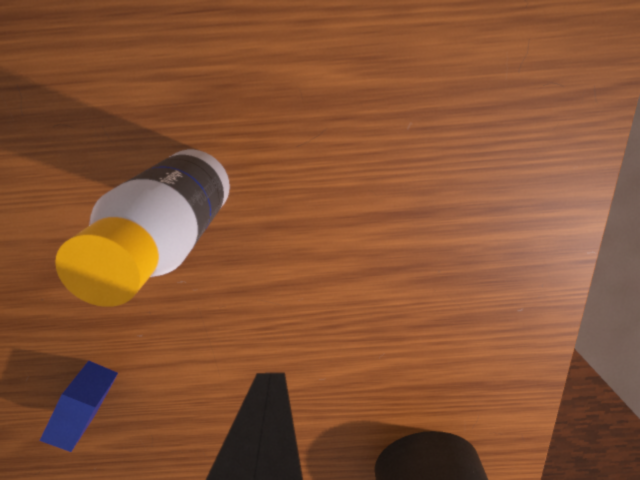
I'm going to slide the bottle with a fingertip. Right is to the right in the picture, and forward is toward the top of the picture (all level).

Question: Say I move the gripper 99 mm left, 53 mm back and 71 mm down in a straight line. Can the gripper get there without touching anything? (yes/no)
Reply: yes
